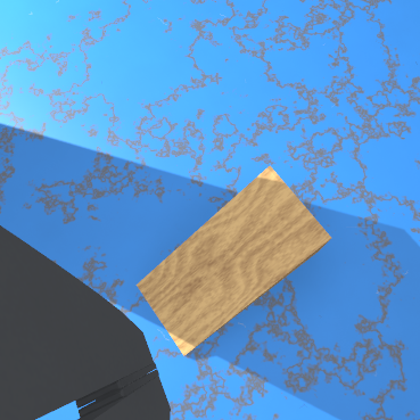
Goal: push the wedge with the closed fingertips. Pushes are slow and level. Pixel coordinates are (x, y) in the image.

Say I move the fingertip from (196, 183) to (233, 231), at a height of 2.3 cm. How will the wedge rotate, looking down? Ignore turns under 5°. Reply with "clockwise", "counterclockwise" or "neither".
neither
